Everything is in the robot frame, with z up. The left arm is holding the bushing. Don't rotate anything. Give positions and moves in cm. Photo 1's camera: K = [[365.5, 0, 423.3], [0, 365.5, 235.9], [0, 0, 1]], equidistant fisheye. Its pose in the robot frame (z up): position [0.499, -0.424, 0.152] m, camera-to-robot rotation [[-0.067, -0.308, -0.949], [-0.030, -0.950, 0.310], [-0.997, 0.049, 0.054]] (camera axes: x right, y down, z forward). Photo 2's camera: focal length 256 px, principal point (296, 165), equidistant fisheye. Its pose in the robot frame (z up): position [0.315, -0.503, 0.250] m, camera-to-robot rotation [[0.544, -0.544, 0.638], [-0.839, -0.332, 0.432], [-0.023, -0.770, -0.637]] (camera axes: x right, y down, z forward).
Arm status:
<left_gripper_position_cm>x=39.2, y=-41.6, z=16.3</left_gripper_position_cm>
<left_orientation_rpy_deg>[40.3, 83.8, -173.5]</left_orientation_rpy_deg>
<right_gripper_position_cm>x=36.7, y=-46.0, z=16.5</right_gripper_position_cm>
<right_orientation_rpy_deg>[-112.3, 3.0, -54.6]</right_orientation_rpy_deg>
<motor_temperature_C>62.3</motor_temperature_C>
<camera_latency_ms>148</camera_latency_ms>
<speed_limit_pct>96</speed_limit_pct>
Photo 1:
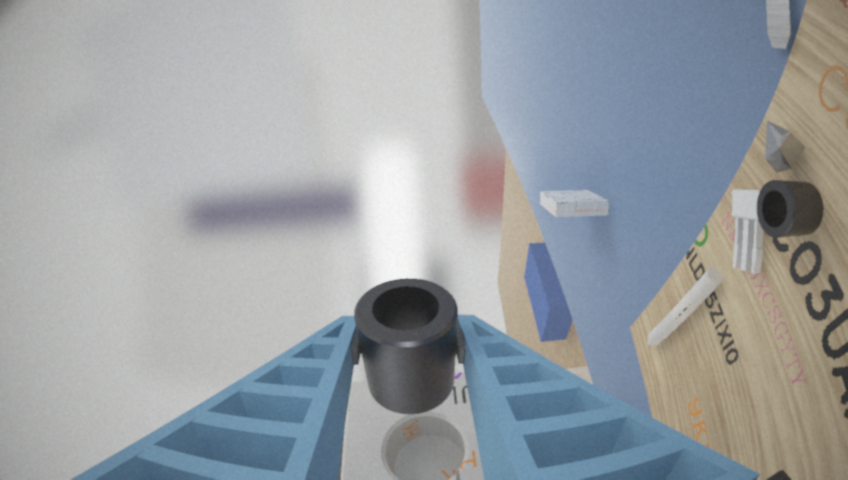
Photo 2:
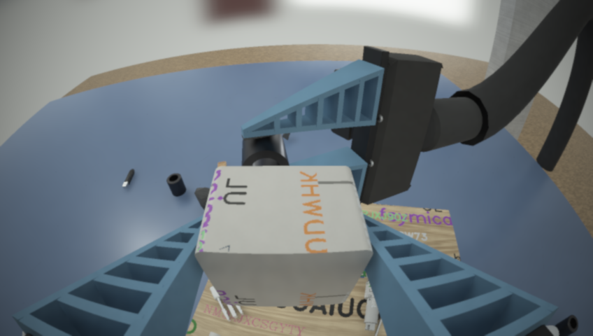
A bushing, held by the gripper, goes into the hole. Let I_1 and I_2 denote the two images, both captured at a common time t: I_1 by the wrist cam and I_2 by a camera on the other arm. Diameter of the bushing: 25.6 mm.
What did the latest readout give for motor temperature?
62.3 C
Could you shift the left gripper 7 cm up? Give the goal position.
x=39.2, y=-41.6, z=23.3
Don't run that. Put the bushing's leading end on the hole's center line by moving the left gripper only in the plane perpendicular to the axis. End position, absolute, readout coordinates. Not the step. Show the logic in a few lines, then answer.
Now at x=39.2, y=-41.6, z=16.3
Move by x=0.8, y=-1.1, z=-0.2
x: 39.2 + 0.8 = 40.0
y: -41.6 - 1.1 = -42.7
z: 16.3 - 0.2 = 16.1
So: x=40.0, y=-42.7, z=16.1
